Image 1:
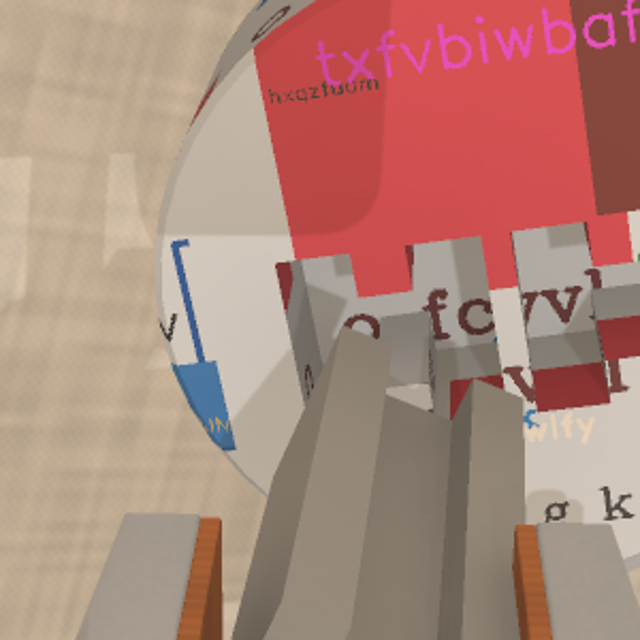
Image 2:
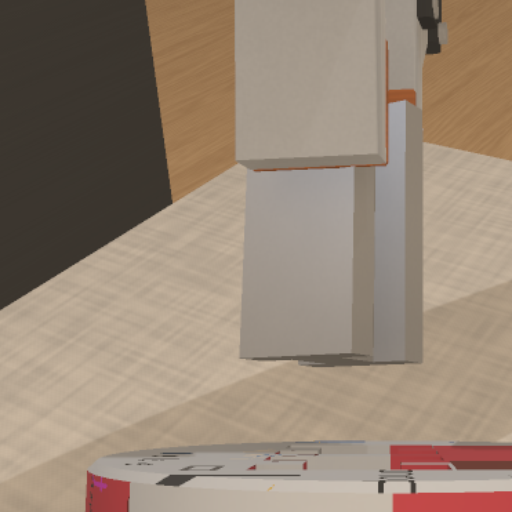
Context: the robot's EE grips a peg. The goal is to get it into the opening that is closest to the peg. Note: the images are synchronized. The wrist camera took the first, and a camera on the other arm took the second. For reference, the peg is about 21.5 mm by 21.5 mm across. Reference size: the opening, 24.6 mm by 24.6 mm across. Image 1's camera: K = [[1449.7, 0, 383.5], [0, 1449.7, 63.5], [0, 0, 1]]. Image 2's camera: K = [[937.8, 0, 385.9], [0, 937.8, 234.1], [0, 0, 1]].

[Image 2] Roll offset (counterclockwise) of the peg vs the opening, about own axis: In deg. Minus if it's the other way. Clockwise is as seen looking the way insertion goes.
-32
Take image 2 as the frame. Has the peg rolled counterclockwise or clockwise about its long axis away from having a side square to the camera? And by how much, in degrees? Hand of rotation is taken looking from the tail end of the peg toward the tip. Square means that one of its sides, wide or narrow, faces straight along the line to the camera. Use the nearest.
35° clockwise
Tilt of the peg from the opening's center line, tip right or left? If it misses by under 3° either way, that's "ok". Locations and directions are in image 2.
ok
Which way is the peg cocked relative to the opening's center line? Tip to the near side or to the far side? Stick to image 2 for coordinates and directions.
near side
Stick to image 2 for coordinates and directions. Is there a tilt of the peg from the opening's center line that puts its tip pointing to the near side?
yes
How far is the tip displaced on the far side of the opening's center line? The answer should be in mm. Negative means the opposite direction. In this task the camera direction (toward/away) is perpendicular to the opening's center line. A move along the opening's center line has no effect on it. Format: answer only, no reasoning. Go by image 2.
0.2
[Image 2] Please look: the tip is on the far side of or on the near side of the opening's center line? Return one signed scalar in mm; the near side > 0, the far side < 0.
-0.2
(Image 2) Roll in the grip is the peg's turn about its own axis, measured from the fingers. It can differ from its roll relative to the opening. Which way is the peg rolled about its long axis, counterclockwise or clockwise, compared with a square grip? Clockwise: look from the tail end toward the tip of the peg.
clockwise
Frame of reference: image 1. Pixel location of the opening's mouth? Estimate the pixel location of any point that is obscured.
(393, 340)
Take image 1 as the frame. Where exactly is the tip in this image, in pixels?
(396, 438)
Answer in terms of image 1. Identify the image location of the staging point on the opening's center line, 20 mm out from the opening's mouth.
(388, 435)
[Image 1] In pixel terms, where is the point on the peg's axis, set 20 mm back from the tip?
(381, 553)
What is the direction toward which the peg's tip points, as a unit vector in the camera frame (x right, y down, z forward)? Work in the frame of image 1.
[0.08, -0.33, 0.94]
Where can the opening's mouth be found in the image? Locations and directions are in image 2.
(358, 449)
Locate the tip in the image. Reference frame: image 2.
(333, 360)
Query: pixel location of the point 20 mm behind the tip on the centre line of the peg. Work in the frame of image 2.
(335, 241)
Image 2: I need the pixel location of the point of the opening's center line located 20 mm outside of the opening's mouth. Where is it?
(359, 324)
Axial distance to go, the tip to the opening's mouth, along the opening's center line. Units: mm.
14.1 mm
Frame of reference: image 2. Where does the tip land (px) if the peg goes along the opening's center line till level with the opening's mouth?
(332, 449)
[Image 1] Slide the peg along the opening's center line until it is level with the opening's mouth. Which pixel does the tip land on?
(399, 372)
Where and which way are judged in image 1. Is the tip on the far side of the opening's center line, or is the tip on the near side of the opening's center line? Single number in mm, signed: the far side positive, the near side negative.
4.2
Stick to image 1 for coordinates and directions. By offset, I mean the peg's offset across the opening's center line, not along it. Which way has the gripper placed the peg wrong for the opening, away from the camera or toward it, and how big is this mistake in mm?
Away from the camera, 4.2 mm.
